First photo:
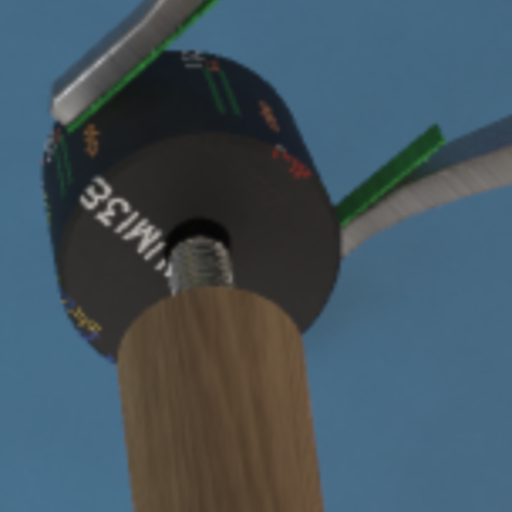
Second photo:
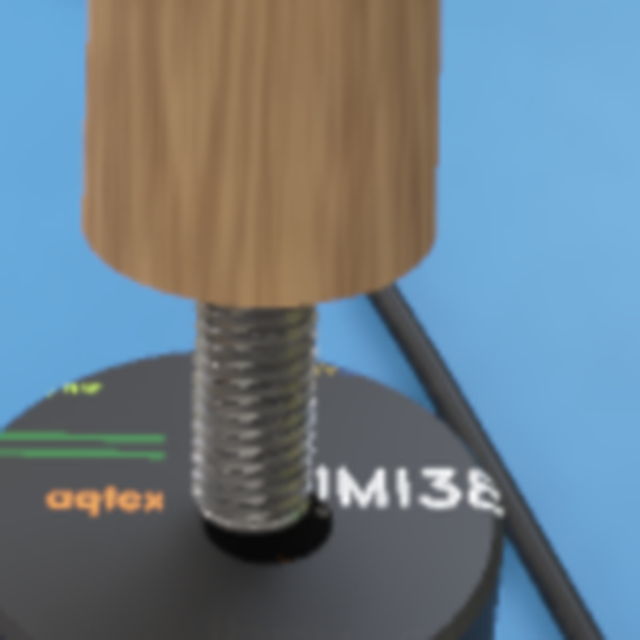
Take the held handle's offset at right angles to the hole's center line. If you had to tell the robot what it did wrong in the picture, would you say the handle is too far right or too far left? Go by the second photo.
I'd say it's too far left.
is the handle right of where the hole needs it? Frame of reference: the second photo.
no
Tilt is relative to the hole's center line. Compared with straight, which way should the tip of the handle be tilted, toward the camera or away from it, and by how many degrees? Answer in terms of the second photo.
Away from the camera, 6°
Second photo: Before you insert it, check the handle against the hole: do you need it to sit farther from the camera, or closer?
Closer
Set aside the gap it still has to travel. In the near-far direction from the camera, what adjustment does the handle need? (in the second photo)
Move it nearer the camera.
